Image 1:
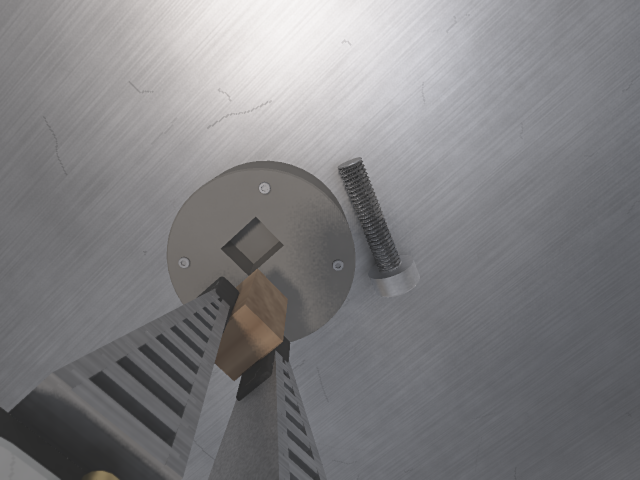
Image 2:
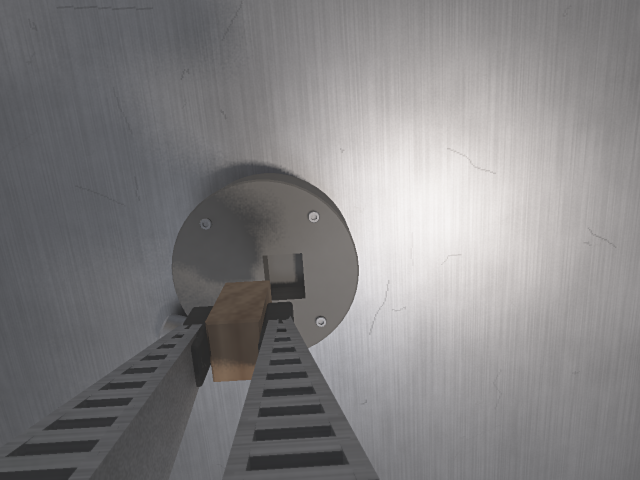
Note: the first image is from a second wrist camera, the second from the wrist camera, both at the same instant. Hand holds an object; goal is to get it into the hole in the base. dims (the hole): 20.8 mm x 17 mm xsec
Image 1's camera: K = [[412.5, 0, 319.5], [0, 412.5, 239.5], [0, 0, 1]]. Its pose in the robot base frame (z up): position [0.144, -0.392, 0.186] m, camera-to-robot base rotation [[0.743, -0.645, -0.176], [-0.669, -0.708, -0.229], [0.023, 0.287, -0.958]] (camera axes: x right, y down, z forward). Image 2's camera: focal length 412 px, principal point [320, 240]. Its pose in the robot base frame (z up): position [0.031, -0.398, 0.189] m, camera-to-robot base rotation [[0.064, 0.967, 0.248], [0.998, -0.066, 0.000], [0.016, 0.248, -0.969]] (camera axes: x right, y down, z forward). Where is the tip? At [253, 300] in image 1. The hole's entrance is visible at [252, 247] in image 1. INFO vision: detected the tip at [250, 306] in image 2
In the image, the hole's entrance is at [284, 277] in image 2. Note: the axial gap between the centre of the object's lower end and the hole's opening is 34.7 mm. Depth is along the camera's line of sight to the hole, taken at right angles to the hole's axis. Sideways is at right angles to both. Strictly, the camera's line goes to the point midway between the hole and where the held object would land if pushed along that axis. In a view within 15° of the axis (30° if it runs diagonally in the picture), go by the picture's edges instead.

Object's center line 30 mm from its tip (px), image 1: [239, 344]
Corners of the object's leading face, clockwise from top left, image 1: [220, 302], [257, 270], [285, 298], [248, 329]
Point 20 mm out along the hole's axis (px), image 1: [245, 263]
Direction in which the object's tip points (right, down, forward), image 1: [-0.03, -0.27, 0.96]
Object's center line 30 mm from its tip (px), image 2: [236, 351]
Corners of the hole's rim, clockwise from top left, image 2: [262, 255], [302, 253], [305, 298], [267, 301]
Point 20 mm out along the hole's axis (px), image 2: [280, 294]
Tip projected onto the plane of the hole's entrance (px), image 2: [262, 273]
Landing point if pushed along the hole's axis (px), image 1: [263, 265]
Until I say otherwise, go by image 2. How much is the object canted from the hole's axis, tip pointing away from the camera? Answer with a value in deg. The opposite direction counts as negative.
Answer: -1
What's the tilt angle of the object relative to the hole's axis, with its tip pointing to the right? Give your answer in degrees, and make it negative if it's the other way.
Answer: -1
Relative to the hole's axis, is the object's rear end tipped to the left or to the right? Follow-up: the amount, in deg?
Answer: Right, 1 degree
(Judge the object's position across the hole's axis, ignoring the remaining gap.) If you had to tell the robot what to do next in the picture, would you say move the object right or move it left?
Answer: I'd say move it right.
